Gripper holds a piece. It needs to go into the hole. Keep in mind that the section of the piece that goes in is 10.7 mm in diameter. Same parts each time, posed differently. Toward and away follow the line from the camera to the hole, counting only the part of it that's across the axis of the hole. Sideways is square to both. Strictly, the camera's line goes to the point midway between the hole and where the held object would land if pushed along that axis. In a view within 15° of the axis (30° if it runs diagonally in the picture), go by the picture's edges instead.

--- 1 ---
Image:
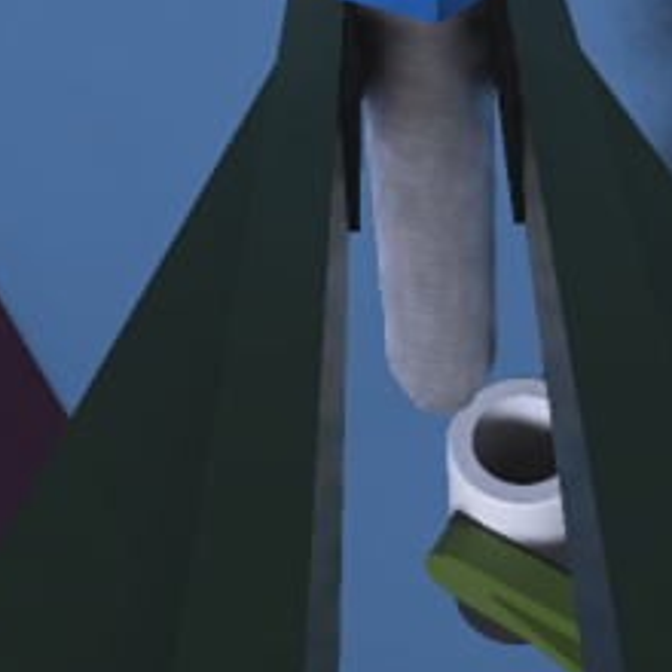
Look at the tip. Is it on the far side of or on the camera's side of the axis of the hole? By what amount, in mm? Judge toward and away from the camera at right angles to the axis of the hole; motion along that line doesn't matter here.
far side, 1 mm
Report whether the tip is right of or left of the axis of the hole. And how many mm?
left, 8 mm
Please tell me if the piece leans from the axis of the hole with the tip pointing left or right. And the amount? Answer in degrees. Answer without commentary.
0.0°
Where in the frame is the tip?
[443, 385]
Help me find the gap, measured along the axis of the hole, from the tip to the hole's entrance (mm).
10 mm

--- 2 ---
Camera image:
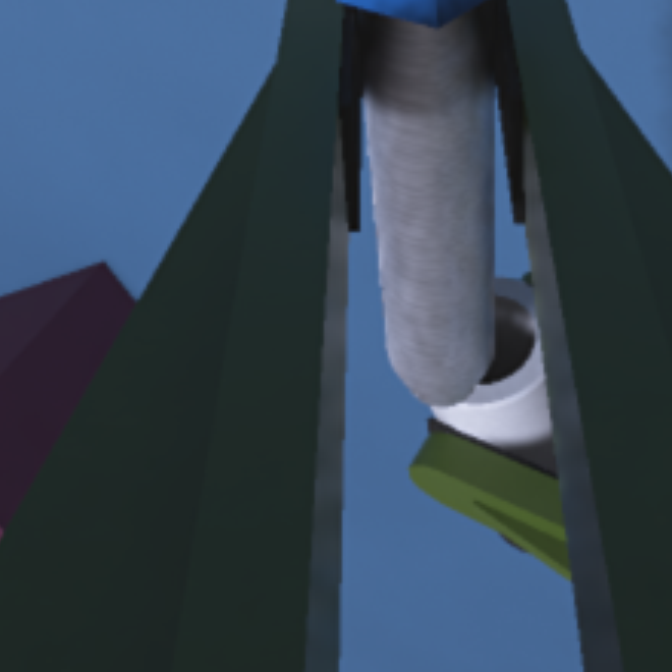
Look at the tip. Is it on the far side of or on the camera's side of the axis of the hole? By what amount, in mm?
camera's side, 3 mm
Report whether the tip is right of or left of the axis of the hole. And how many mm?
left, 6 mm
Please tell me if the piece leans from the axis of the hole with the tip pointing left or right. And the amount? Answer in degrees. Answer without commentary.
left, 11.4°
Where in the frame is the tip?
[442, 377]
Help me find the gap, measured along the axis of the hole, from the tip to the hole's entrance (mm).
2 mm

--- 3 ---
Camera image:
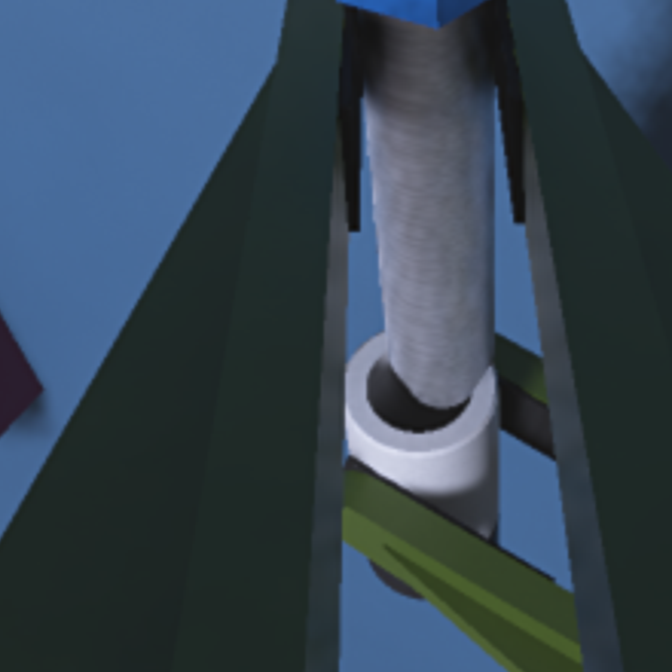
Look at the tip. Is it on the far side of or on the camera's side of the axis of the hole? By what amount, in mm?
0 mm
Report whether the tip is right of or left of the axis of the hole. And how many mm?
right, 2 mm
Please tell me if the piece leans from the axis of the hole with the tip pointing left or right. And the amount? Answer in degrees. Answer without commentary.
left, 0.4°
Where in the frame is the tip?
[442, 377]
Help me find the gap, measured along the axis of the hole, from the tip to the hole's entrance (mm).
2 mm

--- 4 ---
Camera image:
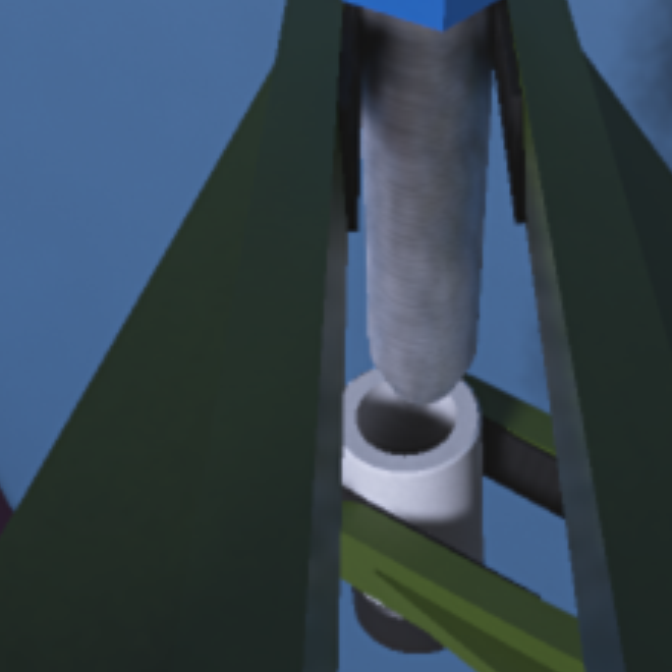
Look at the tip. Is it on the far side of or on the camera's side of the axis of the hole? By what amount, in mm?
camera's side, 4 mm
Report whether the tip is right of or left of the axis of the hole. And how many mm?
right, 2 mm
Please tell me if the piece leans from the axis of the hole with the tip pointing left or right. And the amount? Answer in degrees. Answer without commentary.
left, 1.8°
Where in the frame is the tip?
[422, 374]
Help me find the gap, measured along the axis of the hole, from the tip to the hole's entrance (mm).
12 mm

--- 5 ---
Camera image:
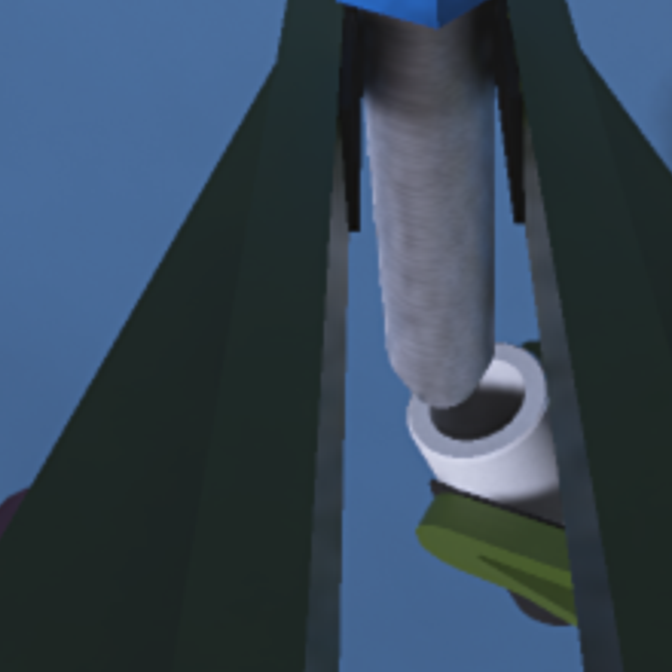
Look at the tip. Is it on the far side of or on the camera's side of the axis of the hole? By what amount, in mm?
camera's side, 5 mm
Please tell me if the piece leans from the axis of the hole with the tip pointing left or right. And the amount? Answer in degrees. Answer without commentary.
left, 12.8°
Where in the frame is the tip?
[442, 377]
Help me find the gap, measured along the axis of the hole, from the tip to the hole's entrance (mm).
12 mm

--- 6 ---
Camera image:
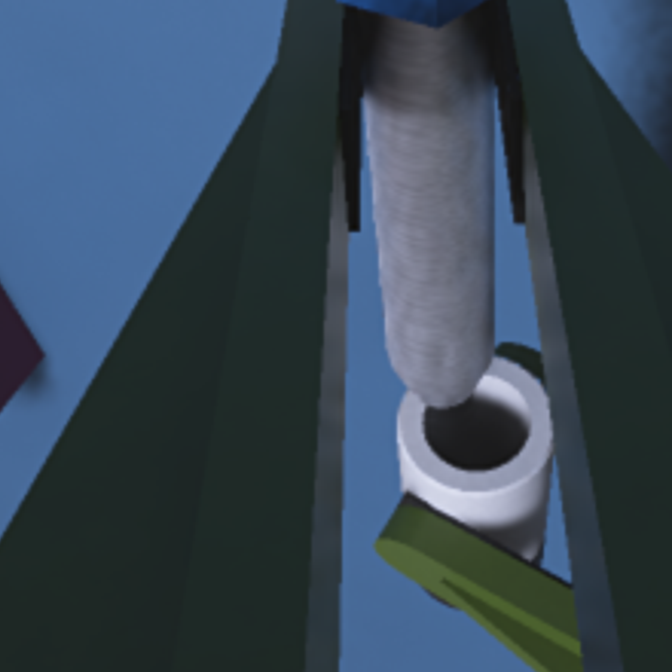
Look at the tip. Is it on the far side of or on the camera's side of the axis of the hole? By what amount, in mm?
far side, 4 mm
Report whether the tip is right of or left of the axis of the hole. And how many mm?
left, 3 mm
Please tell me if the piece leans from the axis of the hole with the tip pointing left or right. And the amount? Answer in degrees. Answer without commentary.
right, 0.5°
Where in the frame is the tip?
[442, 377]
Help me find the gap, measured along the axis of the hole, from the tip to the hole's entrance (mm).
2 mm
